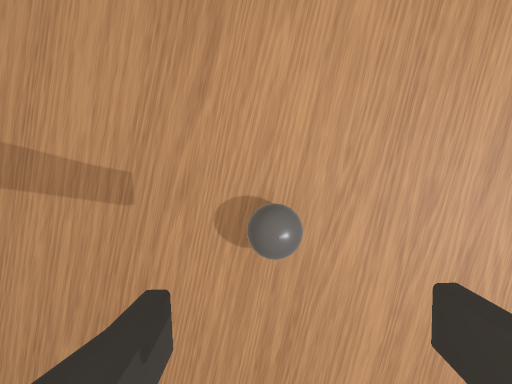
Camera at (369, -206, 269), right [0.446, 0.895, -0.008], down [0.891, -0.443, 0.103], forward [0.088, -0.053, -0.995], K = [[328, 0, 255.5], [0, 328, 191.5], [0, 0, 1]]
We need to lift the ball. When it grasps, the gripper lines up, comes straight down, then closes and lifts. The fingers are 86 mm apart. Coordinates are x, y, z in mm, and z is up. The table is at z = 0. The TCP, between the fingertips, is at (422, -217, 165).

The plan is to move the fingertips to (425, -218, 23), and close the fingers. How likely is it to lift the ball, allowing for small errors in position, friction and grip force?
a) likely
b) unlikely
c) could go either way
a
